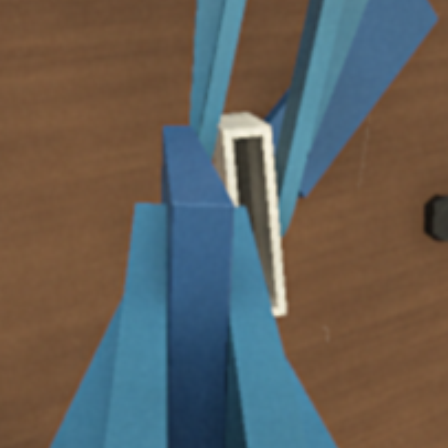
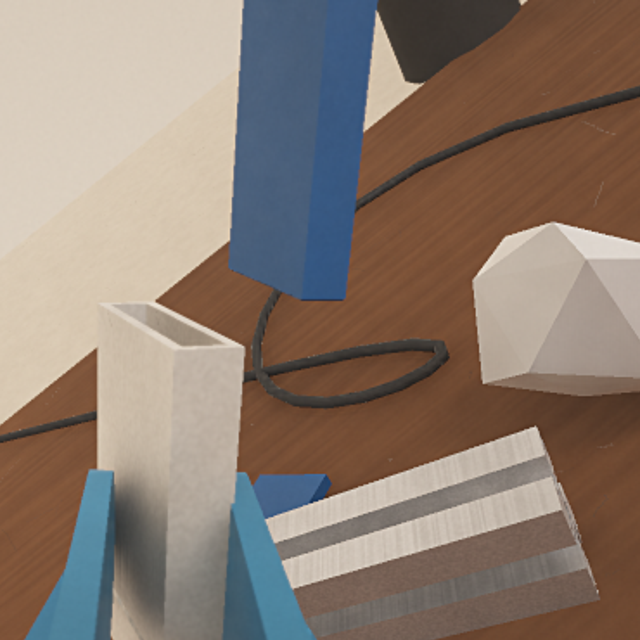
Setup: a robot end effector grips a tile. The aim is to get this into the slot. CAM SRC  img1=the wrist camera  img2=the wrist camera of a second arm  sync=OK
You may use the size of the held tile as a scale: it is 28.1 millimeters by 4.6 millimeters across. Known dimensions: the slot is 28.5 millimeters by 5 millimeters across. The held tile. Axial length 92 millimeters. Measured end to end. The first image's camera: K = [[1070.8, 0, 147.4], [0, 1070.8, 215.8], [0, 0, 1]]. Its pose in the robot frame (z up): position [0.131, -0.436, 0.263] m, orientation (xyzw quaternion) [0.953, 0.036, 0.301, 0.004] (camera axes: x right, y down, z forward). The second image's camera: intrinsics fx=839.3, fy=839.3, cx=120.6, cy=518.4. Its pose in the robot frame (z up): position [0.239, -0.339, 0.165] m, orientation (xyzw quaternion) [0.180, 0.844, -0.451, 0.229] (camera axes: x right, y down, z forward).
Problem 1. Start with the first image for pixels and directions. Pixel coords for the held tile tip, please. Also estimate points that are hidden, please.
[174, 214]
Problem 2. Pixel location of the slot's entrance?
[255, 223]
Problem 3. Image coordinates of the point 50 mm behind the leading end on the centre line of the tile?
[182, 278]
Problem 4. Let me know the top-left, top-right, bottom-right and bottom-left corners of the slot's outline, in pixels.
[231, 138], [263, 134], [277, 307], [247, 310]
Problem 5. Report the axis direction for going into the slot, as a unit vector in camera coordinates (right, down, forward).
[0.01, -0.14, 0.99]
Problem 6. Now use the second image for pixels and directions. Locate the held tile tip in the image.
[279, 283]
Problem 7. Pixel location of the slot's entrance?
[161, 322]
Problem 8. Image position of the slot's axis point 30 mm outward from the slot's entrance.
[170, 27]
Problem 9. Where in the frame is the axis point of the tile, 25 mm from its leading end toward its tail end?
[298, 34]
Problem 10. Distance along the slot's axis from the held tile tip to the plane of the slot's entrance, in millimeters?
4.6 mm
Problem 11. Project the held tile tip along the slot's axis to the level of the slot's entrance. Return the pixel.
[275, 323]
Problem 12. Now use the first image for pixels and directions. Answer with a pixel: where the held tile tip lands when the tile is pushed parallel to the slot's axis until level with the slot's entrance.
[174, 210]
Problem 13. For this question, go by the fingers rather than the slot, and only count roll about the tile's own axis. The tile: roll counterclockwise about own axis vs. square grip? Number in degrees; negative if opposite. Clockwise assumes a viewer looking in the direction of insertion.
0
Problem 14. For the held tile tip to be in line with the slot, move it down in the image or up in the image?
down
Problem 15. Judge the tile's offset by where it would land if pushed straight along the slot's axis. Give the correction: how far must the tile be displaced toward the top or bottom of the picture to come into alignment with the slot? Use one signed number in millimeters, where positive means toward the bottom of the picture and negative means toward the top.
+2.2 mm
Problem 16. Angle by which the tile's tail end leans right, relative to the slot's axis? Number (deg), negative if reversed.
0
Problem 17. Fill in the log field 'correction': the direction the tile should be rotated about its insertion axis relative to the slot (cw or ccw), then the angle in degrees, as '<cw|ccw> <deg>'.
ccw 7
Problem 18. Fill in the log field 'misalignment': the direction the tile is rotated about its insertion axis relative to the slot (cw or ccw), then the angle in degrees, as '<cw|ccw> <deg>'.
cw 7
